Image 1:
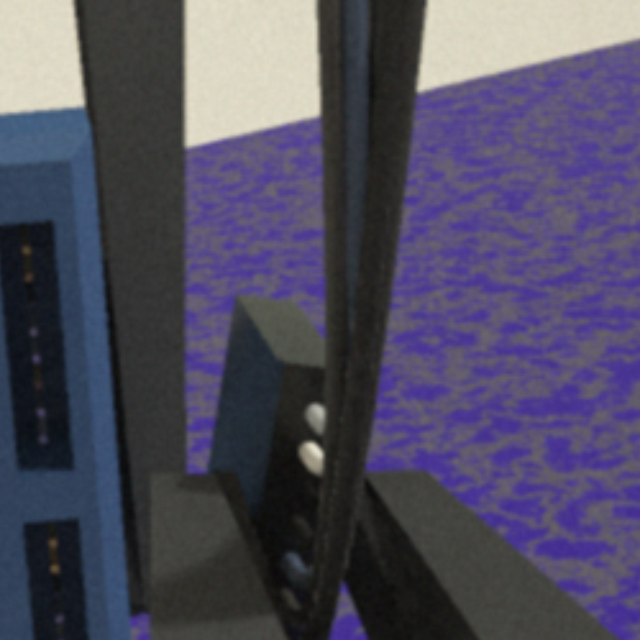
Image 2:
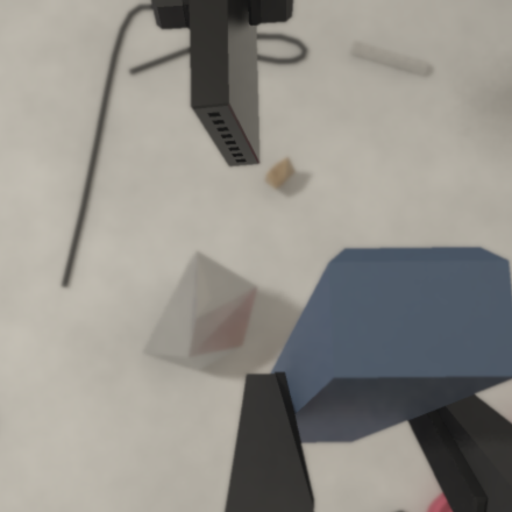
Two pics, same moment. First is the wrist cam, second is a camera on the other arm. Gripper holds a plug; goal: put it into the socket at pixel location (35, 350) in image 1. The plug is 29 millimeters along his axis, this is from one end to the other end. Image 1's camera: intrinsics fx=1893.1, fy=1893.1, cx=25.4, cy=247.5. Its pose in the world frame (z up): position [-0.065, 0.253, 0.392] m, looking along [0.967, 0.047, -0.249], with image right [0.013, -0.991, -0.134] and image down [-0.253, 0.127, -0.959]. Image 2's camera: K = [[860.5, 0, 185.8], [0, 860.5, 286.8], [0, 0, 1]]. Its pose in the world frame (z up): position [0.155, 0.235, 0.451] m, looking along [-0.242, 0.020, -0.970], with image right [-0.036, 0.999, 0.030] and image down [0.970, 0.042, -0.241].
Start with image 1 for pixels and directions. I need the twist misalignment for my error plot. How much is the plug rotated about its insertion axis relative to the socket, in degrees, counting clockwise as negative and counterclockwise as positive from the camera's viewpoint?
-12.9°
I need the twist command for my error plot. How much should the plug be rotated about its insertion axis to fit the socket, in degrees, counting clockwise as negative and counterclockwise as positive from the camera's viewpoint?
12.9°
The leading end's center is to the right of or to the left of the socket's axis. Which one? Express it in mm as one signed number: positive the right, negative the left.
17
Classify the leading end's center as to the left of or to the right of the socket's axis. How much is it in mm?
17 mm right
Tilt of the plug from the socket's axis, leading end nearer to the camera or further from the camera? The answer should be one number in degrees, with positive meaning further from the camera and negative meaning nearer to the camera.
3.7
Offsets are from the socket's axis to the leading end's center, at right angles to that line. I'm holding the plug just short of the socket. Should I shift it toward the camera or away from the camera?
I should shift it toward the camera.
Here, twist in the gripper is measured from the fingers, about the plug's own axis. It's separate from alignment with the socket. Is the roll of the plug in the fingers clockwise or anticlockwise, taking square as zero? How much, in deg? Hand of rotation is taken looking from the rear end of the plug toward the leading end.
8.3 deg clockwise
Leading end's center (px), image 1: (241, 437)
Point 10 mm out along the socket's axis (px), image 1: (38, 380)
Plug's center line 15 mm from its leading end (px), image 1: (265, 487)
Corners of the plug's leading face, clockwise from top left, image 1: (235, 292), (294, 300), (247, 578), (190, 571)
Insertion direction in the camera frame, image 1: [-0.03, -0.25, 0.97]
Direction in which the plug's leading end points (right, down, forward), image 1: [-0.02, -0.18, 0.98]
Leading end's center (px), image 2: (228, 139)
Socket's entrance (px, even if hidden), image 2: (359, 287)
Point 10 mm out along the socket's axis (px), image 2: (355, 220)
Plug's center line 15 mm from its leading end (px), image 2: (226, 47)
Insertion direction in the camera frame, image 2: [0.01, 0.97, -0.24]
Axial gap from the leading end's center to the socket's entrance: 24 mm
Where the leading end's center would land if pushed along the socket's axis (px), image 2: (231, 293)
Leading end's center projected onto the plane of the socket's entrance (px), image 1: (209, 358)
